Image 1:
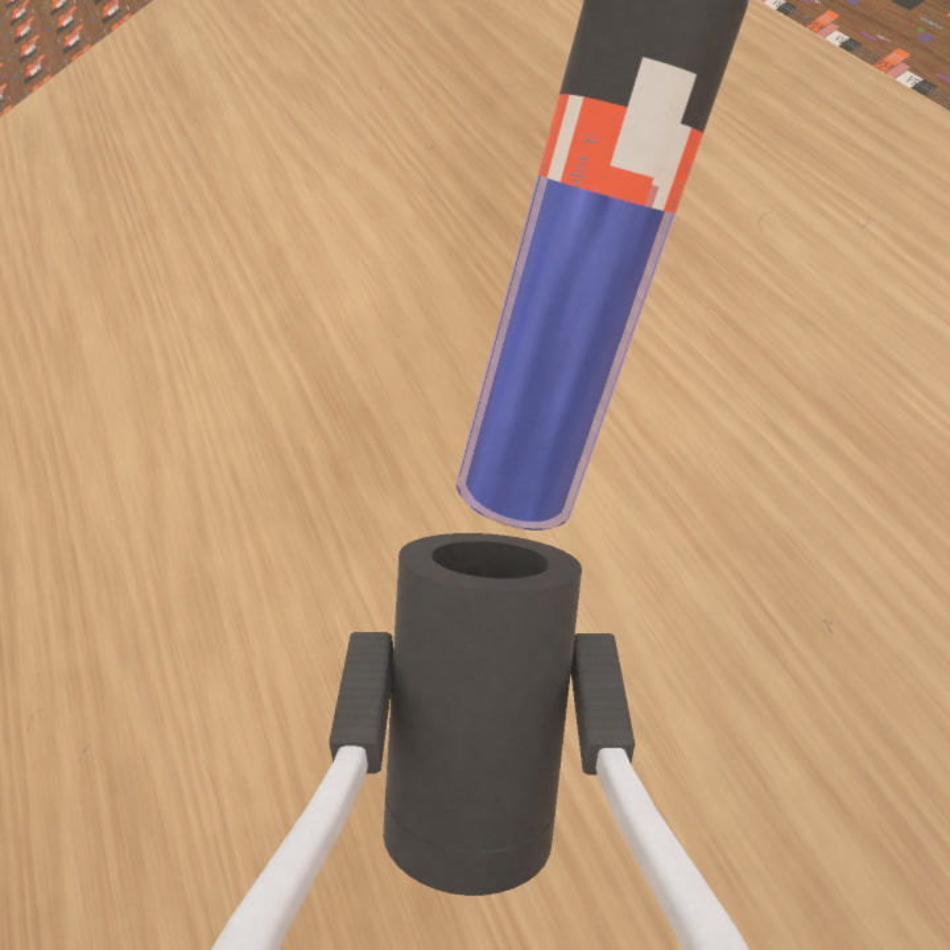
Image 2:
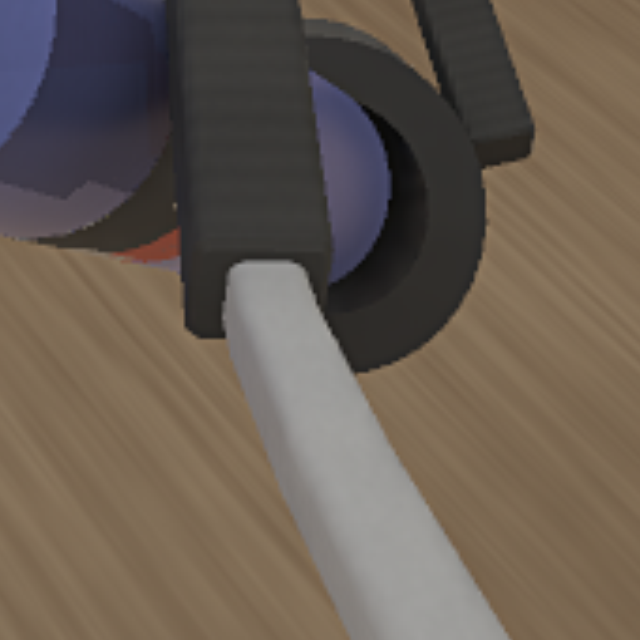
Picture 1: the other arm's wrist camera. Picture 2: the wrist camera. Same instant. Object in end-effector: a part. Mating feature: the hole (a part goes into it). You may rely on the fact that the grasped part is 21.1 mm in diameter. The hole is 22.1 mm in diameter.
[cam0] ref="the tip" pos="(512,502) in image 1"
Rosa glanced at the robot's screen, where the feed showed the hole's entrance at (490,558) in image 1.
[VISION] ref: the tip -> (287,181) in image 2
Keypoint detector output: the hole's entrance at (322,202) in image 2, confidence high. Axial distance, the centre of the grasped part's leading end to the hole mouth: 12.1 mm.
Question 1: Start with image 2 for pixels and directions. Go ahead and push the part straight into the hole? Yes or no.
No. Swing the part's tail end 12.7° right and 10.7° down in the image, pivoting on its tip. Shift the part 4 mm right and 3 mm down in the image. Then slide it straight in.
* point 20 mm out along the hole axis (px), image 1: (499,453)
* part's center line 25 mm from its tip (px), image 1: (552,370)
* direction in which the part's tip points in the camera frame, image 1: [-0.25, 0.88, 0.41]
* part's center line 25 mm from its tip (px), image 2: (226,155)
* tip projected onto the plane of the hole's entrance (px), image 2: (286,168)
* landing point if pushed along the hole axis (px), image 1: (506,566)
